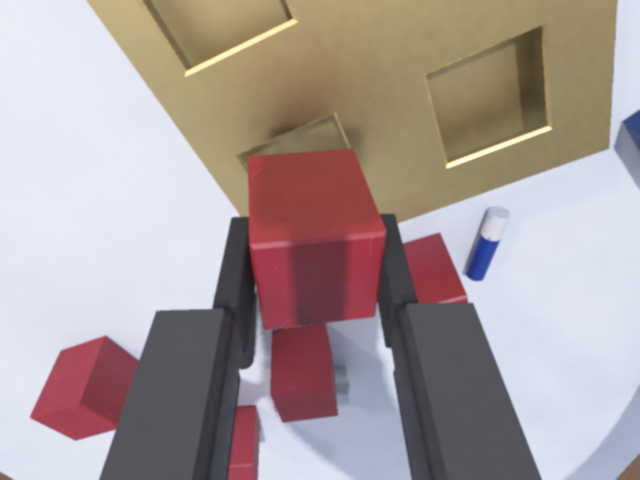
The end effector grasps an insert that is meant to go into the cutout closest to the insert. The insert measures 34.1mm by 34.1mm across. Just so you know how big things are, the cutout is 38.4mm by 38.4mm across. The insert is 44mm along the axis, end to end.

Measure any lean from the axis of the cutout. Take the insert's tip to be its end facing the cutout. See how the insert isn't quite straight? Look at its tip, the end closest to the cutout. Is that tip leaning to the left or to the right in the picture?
Left

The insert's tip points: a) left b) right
a

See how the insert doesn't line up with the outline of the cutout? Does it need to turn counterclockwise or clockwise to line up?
counterclockwise

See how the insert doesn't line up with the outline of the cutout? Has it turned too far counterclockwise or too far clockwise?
clockwise

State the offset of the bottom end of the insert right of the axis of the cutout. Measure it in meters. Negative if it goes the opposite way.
-0.002

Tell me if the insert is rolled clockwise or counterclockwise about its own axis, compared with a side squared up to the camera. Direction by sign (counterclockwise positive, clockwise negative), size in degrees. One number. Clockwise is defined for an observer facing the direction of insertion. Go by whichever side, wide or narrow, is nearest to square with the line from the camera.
-6.7

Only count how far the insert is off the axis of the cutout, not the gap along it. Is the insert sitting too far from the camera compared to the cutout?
No
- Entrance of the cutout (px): (306, 176)
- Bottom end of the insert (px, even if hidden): (302, 194)
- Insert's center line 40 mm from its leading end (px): (317, 276)
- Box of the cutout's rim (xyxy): [238, 115, 368, 226]
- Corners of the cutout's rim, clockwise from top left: (238, 155), (333, 115), (368, 195), (284, 226)
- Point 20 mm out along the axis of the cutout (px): (308, 207)
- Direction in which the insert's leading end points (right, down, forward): [-0.14, -0.66, 0.74]
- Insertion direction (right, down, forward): [-0.06, -0.66, 0.75]
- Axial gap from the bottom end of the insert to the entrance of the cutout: 0.019 m
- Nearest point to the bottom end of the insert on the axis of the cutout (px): (308, 205)
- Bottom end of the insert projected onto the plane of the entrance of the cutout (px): (300, 165)
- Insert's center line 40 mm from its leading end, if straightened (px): (307, 276)
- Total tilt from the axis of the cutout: 4.3°
